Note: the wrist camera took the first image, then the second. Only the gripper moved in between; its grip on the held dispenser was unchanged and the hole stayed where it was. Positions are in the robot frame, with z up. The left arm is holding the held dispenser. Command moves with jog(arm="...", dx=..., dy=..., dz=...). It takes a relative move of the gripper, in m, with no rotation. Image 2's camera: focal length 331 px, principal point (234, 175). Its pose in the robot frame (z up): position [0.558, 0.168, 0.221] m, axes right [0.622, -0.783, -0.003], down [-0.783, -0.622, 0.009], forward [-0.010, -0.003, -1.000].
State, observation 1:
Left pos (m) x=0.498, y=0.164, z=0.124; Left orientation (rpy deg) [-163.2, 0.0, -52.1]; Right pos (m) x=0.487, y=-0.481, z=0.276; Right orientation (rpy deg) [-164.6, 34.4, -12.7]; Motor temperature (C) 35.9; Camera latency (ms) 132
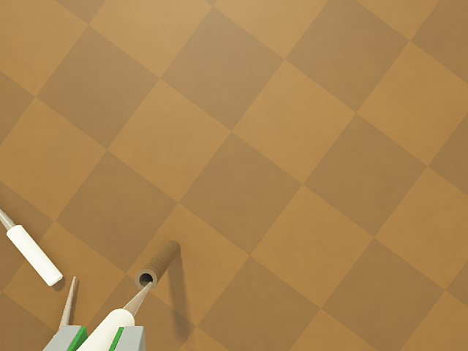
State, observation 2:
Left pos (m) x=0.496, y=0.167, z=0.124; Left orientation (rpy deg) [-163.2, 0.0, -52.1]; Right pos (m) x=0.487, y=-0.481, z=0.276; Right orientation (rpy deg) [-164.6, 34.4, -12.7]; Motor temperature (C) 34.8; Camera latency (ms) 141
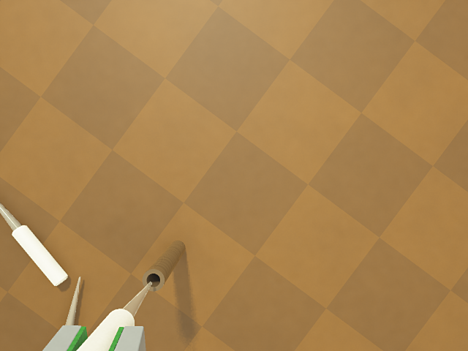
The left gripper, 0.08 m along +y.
jog(arm="left", dx=0.000, dy=0.080, dz=0.000)
